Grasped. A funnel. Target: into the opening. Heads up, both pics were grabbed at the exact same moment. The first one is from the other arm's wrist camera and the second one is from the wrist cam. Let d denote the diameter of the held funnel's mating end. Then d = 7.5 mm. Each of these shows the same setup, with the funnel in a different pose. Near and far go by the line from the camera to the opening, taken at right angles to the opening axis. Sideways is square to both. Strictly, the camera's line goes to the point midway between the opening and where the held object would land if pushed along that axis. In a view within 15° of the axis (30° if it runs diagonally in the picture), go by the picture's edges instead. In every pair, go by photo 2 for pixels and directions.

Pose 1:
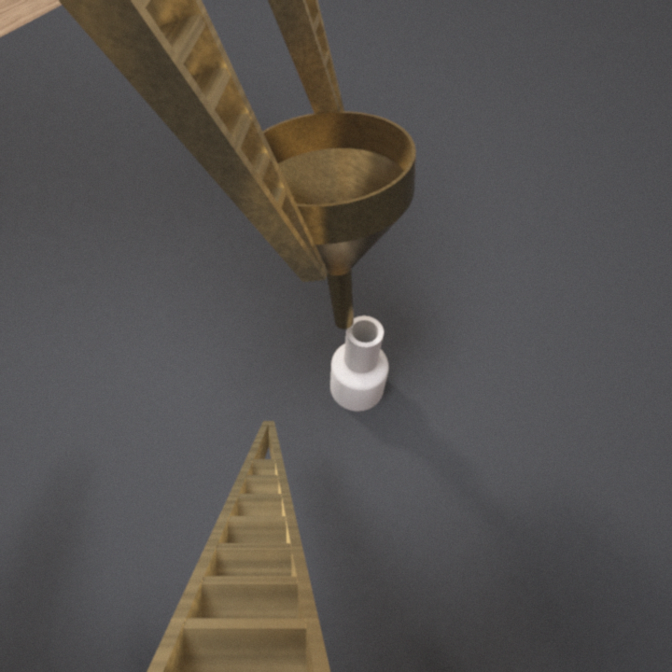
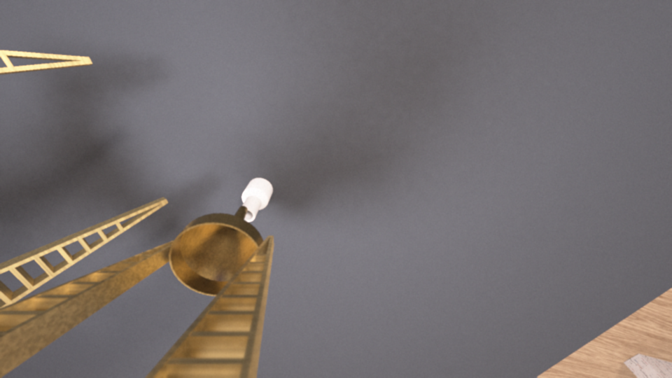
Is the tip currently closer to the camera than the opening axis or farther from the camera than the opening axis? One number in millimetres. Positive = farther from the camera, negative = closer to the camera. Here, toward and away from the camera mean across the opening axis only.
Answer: -5.8
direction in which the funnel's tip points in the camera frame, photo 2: [-0.13, -0.36, 0.92]

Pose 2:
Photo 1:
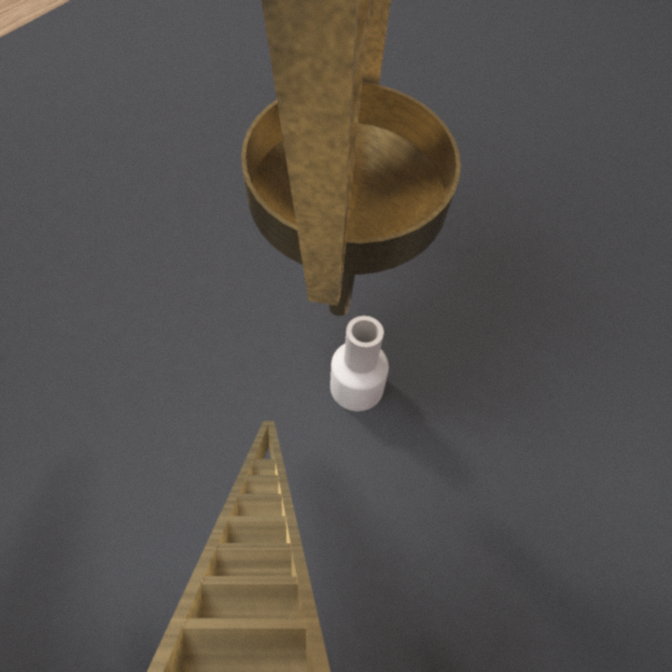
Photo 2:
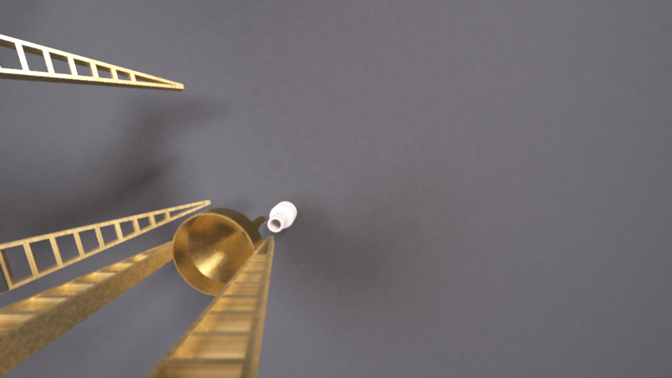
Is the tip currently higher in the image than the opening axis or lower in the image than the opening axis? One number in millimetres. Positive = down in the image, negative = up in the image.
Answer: -8.4
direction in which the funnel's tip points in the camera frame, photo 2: [0.10, -0.18, 0.98]

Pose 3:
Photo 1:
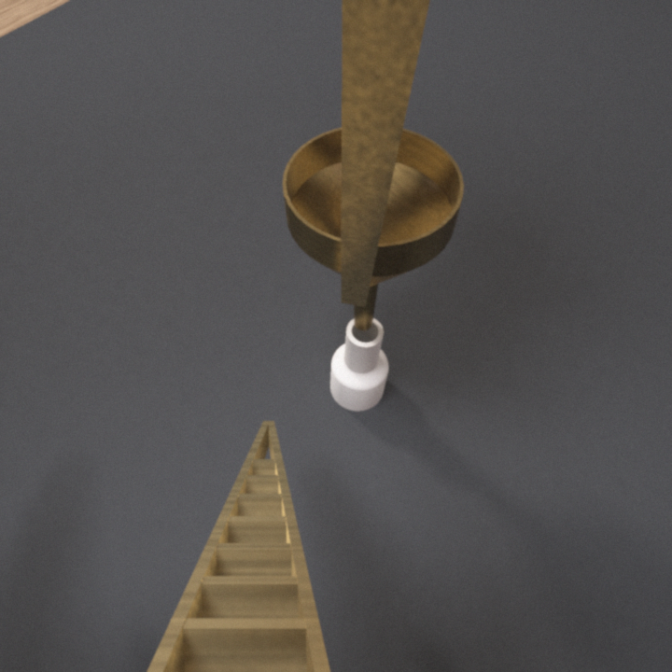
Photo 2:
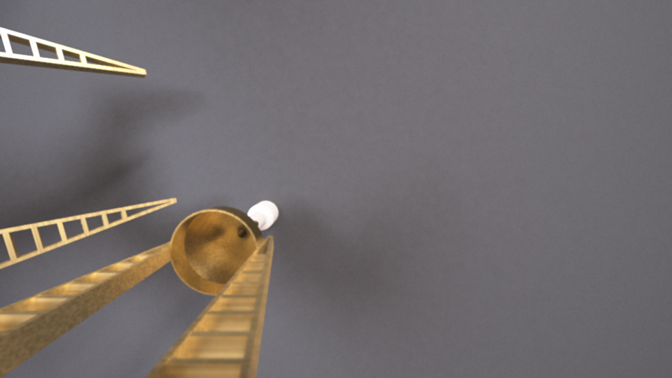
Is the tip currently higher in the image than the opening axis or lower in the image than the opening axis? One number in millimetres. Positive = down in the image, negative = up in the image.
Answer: -1.0
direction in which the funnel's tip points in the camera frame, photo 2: [0.00, -0.11, 0.99]

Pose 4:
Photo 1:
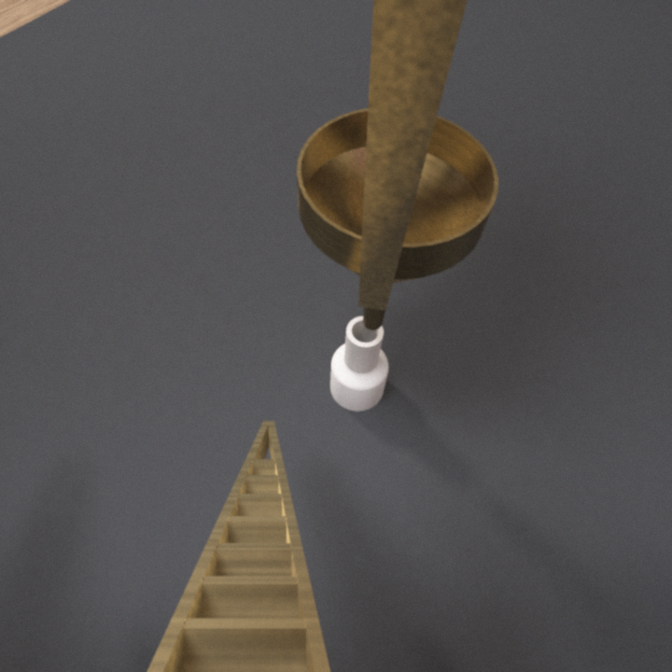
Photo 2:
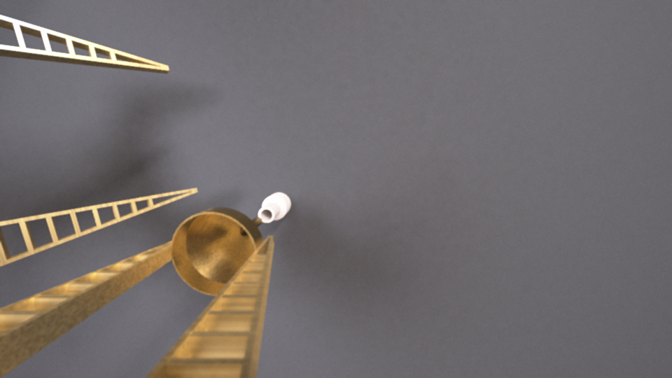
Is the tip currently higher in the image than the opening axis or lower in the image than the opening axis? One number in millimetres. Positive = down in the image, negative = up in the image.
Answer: 1.9
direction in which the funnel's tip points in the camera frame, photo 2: [0.05, -0.16, 0.99]
